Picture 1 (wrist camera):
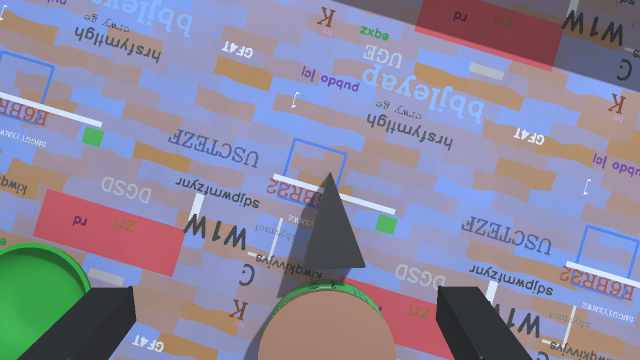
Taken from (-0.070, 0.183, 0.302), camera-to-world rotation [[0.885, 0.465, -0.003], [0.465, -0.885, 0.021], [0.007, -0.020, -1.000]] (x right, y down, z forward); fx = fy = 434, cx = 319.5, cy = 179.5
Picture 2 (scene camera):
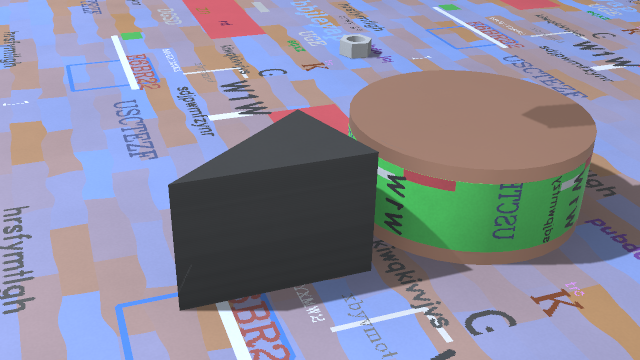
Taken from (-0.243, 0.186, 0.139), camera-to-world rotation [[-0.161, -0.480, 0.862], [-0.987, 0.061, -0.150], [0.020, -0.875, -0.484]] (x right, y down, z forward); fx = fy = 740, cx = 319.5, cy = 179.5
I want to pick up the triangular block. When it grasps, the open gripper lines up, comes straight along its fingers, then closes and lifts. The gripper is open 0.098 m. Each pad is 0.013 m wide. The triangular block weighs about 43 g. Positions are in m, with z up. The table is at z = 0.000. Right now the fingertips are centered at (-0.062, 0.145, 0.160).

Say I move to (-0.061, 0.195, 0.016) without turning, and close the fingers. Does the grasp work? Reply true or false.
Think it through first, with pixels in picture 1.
Open fingertips: (263, 178) and (412, 178)
Their height above the table: 0.016 m
Way in: clear.
The fingers overlap it by 0.029 m from their tips.
Width at the pads: 0.010 m
Once gripped, the pads press on it about 20° from head-on.
Weight: about 43 g
Center of mass: (331, 232)
The pads can hold that.
Answer: true
